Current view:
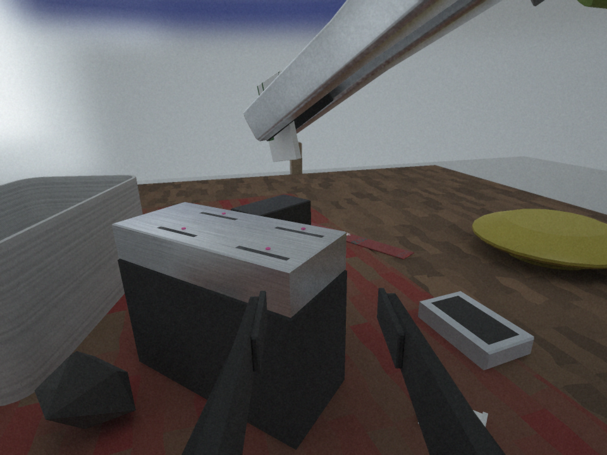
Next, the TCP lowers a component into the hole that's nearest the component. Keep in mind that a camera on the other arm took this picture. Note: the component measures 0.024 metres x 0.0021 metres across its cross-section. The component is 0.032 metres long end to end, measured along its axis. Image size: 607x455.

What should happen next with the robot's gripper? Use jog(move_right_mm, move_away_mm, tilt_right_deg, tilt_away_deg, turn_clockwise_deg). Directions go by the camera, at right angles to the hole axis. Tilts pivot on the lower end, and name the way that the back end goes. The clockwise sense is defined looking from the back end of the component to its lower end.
jog(4.2, -3.0, 10, -7, -30)

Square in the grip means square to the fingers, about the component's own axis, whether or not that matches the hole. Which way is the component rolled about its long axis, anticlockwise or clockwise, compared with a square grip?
clockwise
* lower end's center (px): (286, 160)
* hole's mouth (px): (298, 231)
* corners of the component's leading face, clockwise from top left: (273, 162), (277, 161), (301, 158), (296, 159)
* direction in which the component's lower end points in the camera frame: [0.19, 0.96, 0.23]
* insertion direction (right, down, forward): [0.02, 0.94, 0.34]
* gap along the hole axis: 30.3 mm
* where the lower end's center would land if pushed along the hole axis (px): (288, 229)
